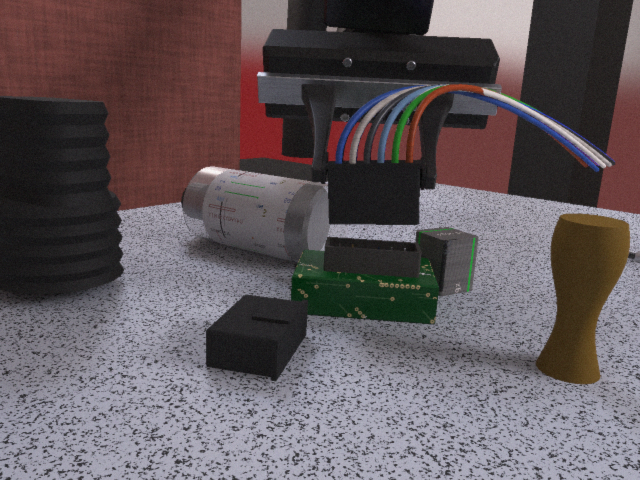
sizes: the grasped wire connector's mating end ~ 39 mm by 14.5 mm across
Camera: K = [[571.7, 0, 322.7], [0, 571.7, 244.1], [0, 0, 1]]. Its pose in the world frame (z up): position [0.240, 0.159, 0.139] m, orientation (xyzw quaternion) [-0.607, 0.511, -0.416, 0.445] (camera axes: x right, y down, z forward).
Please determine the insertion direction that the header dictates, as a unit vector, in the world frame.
[0.00, 0.00, -1.00]
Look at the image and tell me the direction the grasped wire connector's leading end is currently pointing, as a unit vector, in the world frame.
[0.00, -0.08, -1.00]
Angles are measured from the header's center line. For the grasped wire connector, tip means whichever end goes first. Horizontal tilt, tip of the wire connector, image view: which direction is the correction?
Left
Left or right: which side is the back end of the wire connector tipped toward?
Left
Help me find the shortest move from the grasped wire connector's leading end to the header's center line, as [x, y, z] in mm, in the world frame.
[5.0, 0.1, 0.0]
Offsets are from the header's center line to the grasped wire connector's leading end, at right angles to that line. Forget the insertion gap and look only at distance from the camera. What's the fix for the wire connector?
Move it away from the camera.
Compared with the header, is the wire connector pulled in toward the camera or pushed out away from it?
Pulled in
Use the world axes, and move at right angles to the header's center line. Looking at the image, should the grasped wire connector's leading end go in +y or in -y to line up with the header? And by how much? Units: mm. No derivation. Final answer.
+y, 0.1 mm
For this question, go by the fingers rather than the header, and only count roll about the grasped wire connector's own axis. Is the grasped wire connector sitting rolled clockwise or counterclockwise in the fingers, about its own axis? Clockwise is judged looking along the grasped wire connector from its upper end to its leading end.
Clockwise
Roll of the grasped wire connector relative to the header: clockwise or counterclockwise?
Clockwise
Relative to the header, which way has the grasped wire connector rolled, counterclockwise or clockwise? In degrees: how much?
Clockwise, 4°
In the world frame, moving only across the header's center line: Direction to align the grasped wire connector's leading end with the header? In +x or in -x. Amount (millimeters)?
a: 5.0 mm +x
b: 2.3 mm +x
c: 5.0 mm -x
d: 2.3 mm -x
a
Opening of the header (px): (372, 244)
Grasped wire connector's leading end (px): (374, 221)
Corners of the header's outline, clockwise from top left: (330, 237), (415, 243), (417, 251), (328, 245)
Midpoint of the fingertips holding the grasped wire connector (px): (373, 180)
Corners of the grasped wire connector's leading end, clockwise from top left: (332, 217), (418, 218), (419, 225), (328, 224)
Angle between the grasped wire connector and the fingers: 67°
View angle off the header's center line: 75°
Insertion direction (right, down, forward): [-0.05, 0.96, 0.26]
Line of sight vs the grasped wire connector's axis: 78°
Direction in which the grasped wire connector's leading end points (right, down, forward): [0.03, 0.97, 0.25]
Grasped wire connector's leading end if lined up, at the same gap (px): (374, 218)
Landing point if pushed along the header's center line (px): (372, 247)
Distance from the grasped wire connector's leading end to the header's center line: 5.0 mm
